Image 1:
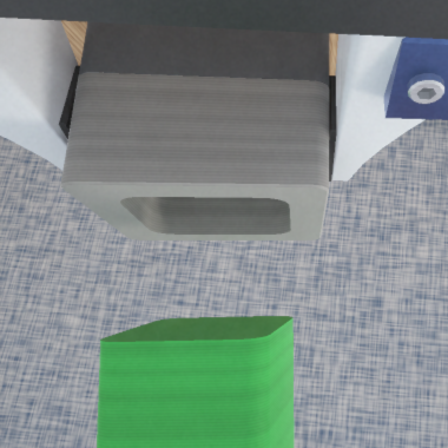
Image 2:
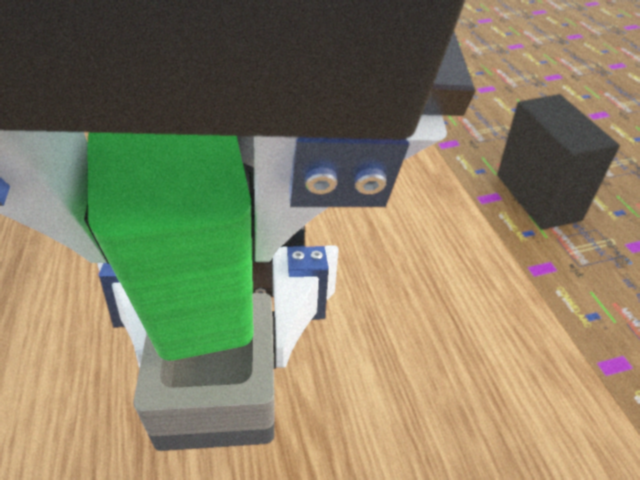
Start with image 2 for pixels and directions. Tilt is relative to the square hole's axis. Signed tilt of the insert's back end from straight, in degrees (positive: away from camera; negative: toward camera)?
-12°
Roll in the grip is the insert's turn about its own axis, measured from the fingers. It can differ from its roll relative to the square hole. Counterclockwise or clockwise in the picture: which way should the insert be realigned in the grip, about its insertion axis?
clockwise
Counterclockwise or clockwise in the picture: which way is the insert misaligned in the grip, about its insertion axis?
counterclockwise
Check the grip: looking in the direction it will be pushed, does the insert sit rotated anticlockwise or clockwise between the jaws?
It sits rotated anticlockwise between the jaws.
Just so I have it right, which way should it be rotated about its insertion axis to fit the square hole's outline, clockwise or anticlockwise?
Clockwise
